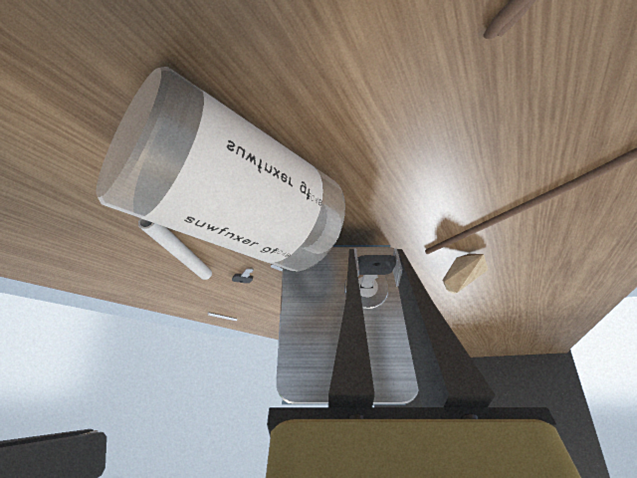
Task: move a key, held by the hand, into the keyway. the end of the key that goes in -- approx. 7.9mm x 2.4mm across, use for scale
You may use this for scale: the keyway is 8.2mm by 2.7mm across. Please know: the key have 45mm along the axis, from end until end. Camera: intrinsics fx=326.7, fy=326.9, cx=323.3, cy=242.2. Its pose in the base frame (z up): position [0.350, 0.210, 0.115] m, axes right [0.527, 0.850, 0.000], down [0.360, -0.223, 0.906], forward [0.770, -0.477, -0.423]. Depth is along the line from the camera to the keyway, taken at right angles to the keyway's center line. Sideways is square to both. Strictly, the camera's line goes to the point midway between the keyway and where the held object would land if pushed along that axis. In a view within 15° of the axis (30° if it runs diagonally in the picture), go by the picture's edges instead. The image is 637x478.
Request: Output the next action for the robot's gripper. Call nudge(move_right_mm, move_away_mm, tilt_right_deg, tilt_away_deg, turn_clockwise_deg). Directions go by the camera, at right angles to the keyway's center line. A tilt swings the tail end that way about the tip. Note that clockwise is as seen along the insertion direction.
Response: nudge(-0.1, 0.0, 0, 0, 0)
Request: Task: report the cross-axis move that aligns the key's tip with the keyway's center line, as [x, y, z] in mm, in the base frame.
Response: [0.0, -0.1, -0.1]
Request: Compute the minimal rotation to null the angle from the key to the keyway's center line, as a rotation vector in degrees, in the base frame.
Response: [0, 0, 0]
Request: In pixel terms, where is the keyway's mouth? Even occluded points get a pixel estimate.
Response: (366,286)
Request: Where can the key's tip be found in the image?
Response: (367,285)
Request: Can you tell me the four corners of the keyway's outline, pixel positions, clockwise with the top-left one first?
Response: (360,284), (373,284), (373,288), (360,288)
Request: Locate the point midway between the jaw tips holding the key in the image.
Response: (374,256)
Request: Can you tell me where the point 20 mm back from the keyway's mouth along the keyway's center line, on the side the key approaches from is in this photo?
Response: (371,275)
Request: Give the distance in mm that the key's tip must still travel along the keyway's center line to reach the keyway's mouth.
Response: 1.2 mm
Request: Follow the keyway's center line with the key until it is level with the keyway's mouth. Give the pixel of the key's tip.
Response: (366,286)
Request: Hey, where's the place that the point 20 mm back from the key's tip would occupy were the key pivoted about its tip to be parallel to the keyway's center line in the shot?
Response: (371,275)
